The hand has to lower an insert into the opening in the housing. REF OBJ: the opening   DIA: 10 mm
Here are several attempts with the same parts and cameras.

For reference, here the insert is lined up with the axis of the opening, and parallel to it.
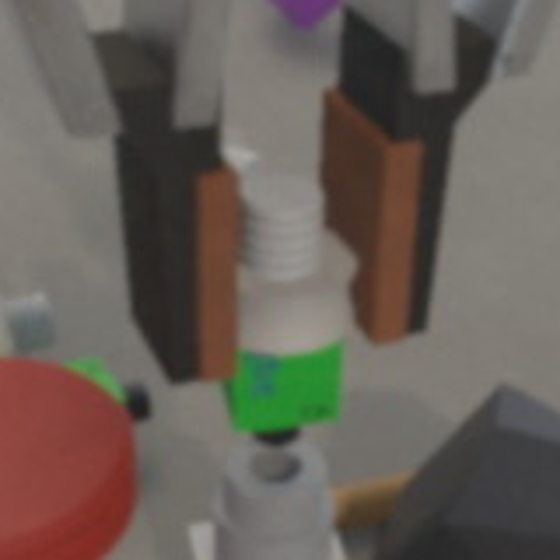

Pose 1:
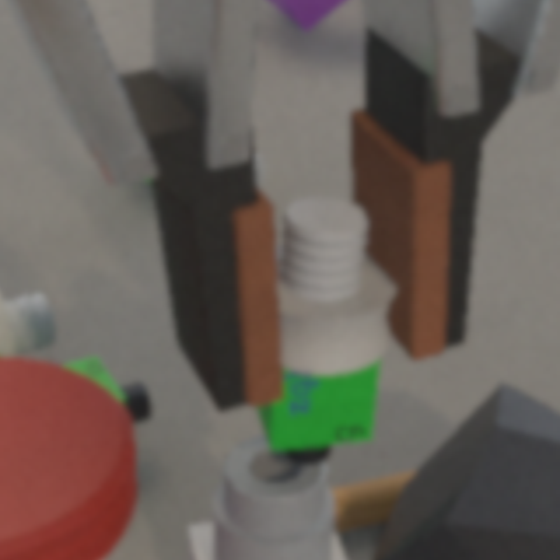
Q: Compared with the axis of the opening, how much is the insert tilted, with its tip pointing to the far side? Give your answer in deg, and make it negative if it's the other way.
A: -1
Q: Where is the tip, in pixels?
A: (306, 450)

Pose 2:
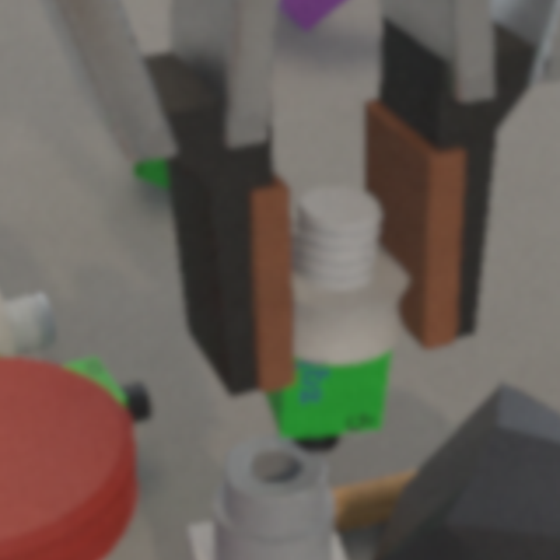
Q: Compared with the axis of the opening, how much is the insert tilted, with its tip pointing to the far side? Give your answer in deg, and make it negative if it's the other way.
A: 0
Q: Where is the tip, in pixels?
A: (315, 438)

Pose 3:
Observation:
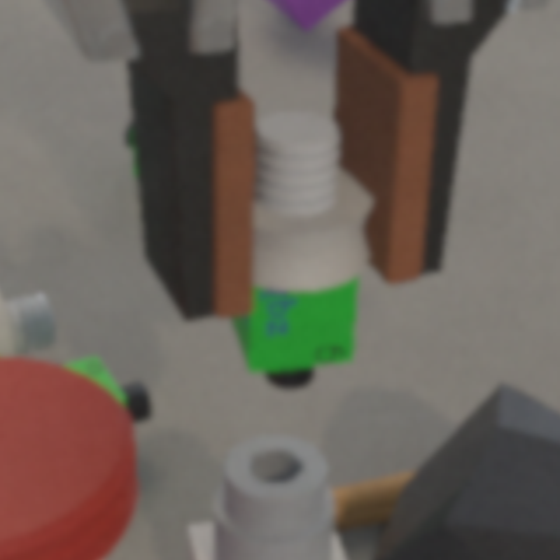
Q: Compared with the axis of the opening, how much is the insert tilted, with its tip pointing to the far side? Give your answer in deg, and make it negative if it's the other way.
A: 0
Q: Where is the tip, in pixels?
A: (289, 375)

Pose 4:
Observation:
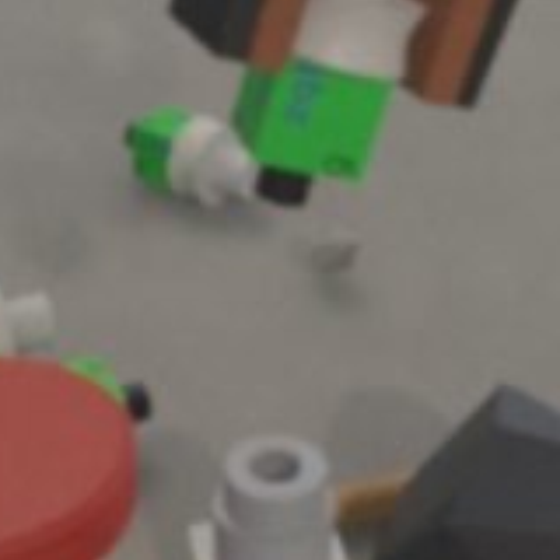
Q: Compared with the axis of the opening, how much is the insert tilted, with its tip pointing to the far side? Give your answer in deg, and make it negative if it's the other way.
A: -10
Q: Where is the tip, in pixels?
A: (278, 197)

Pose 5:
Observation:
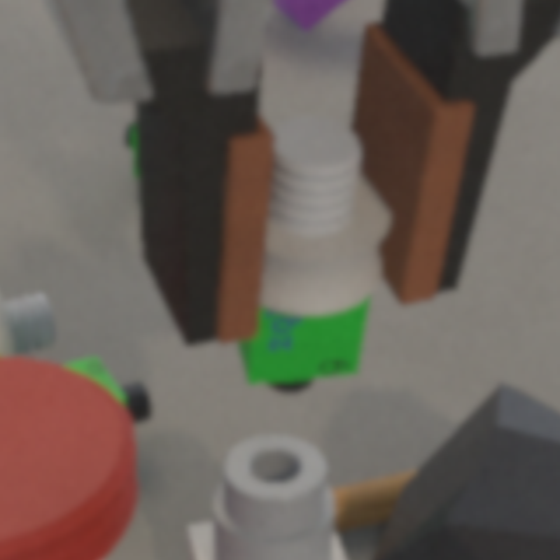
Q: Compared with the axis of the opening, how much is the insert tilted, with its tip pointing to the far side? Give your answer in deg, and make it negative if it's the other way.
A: 9
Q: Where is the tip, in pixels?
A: (288, 375)

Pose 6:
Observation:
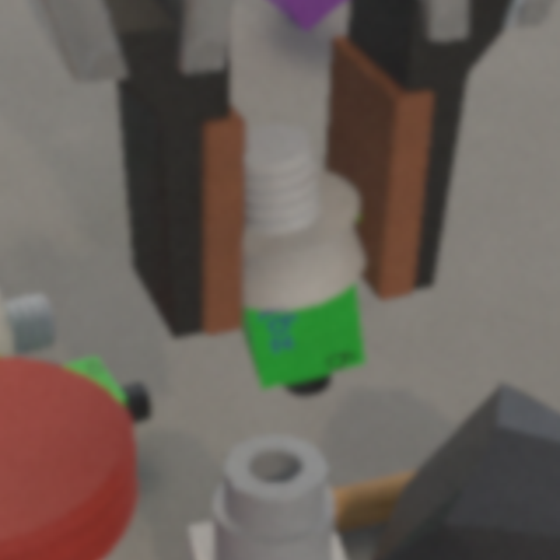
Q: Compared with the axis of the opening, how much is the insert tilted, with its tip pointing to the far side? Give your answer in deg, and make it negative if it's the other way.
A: 5
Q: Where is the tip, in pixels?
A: (307, 381)

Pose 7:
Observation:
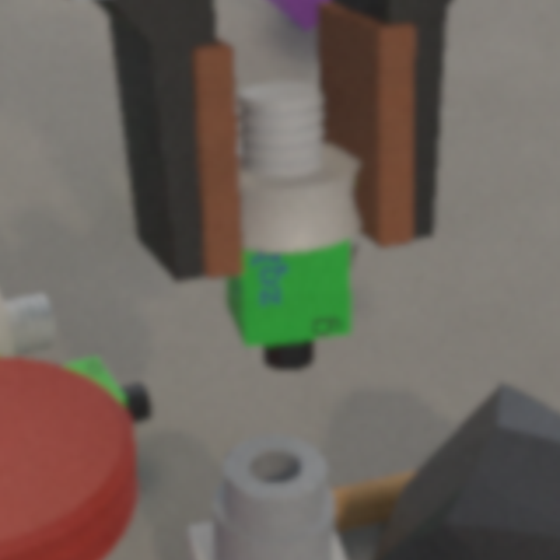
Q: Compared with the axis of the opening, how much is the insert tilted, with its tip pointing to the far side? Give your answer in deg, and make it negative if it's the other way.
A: -9
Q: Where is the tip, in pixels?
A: (288, 360)
